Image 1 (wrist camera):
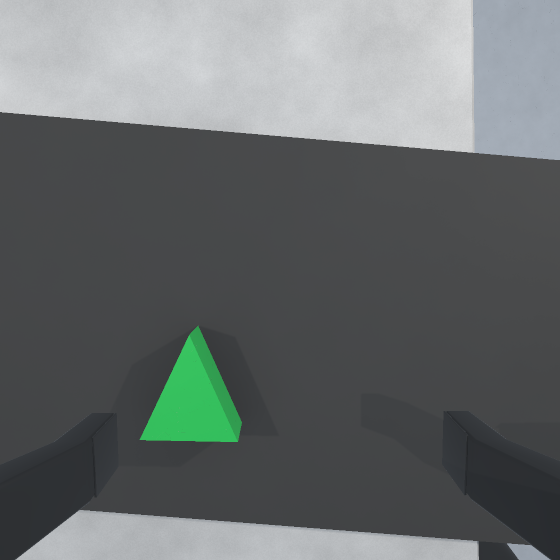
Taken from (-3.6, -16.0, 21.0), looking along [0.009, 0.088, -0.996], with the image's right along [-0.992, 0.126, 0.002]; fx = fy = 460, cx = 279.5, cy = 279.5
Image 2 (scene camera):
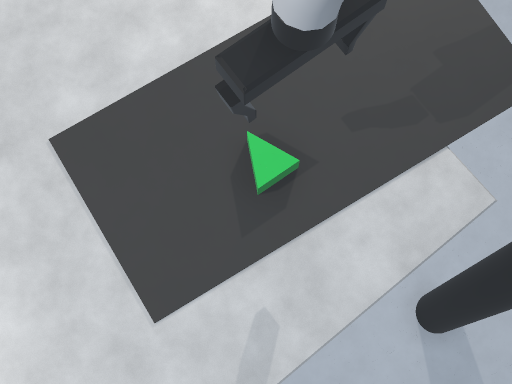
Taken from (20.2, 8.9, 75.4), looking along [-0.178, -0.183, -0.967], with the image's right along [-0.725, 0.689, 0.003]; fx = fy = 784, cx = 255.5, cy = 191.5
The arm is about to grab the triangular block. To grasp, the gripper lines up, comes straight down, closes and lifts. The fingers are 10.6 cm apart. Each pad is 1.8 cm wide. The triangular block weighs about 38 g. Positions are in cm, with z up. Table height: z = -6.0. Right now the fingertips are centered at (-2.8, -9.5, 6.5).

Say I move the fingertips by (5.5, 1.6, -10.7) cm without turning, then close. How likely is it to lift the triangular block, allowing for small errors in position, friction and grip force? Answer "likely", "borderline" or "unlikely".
likely
